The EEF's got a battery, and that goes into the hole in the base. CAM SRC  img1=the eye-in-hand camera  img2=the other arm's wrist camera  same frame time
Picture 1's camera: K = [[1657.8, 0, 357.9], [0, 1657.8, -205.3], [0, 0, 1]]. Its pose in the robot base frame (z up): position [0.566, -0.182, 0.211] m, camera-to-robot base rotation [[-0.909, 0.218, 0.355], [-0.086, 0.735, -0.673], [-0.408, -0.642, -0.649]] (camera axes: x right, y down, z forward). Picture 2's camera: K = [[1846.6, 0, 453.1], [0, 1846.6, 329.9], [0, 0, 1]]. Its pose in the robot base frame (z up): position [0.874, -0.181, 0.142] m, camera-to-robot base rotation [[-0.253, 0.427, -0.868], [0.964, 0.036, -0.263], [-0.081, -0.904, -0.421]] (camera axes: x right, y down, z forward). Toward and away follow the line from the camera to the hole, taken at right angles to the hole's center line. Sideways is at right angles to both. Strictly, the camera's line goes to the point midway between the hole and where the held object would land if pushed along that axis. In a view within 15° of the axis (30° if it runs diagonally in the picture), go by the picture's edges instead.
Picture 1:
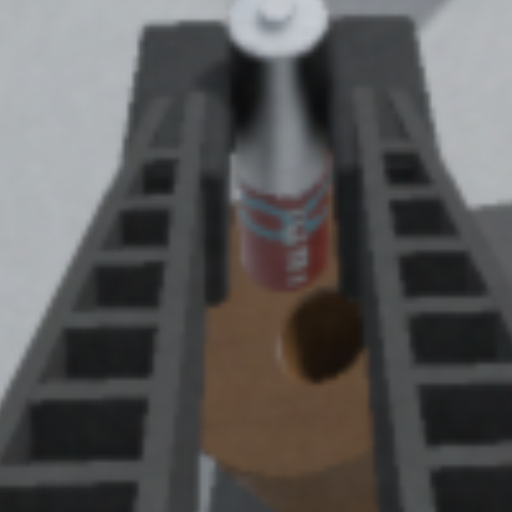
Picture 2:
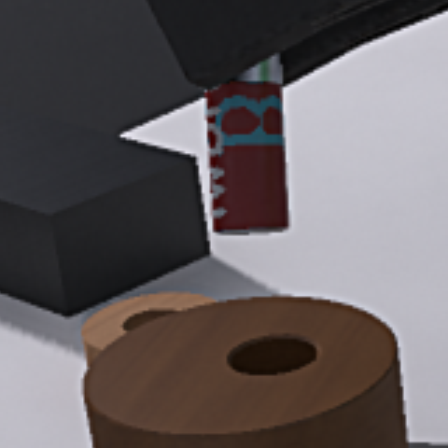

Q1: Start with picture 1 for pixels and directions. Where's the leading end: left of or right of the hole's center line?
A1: right
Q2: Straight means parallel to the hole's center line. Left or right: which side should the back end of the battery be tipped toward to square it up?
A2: Left
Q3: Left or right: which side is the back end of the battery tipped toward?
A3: Right
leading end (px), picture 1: (284, 254)
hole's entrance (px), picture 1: (322, 334)
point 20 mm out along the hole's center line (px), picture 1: (251, 261)
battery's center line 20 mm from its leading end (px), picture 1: (281, 155)
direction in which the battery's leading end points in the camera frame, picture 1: [-0.01, 0.74, 0.67]
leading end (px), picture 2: (251, 232)
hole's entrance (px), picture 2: (273, 354)
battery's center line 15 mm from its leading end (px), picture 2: (245, 122)
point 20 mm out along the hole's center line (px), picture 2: (255, 220)
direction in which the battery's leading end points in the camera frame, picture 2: [0.06, 1.00, 0.00]
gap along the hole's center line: 17 mm
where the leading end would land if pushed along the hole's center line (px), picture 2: (267, 345)
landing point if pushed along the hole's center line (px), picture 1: (343, 317)
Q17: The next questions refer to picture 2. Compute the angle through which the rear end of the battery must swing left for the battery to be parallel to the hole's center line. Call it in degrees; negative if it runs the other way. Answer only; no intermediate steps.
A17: 4
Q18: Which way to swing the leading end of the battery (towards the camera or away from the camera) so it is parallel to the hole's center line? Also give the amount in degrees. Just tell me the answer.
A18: 25° away
